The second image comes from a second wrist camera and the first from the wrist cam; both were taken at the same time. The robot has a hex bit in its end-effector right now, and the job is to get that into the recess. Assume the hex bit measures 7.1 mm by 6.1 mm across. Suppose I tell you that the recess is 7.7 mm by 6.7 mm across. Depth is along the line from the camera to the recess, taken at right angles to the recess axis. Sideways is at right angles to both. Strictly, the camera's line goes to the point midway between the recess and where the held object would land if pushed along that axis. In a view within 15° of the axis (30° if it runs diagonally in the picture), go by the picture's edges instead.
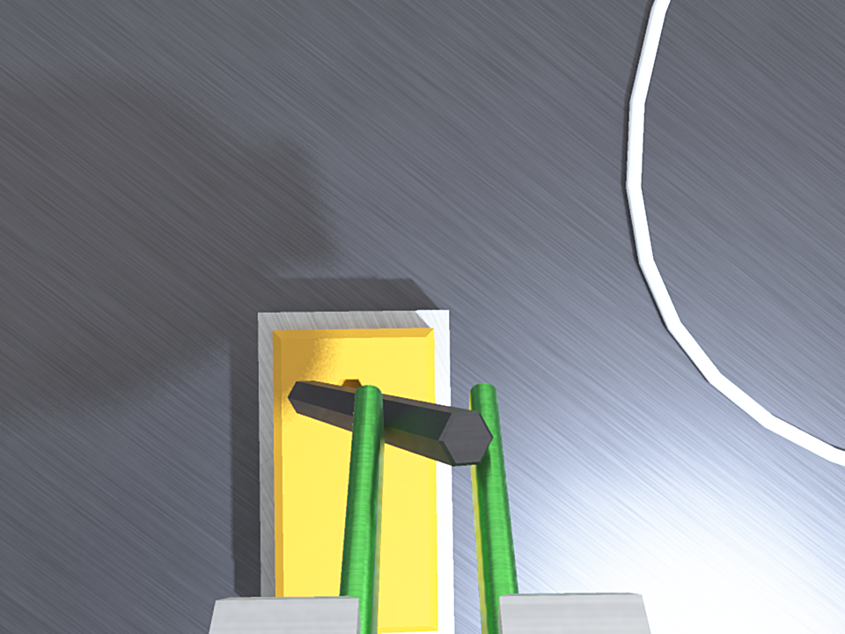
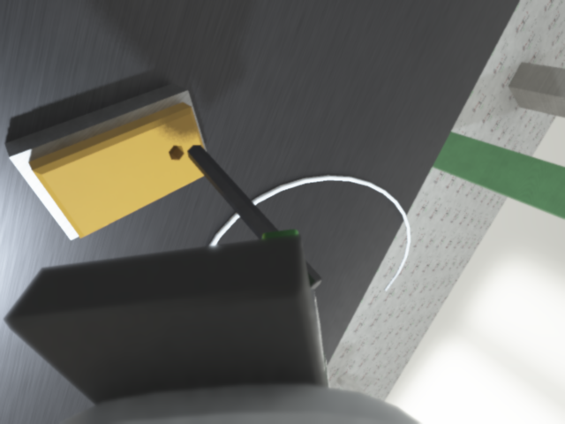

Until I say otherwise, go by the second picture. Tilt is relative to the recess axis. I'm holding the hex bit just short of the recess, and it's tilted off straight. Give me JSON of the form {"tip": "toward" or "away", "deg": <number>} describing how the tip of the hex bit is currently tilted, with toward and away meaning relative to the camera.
{"tip": "toward", "deg": 16}
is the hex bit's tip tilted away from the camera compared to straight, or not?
no
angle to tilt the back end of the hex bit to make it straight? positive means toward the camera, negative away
+16°
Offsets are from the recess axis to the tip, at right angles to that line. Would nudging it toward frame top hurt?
Yes
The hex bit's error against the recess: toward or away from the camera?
Toward
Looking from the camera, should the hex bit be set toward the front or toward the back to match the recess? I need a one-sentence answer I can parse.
It should be set toward the back.
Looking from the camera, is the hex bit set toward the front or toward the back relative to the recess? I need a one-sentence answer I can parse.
It is set toward the front.
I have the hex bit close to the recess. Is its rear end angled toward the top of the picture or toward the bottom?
Bottom
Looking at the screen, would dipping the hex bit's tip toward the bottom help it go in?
Yes
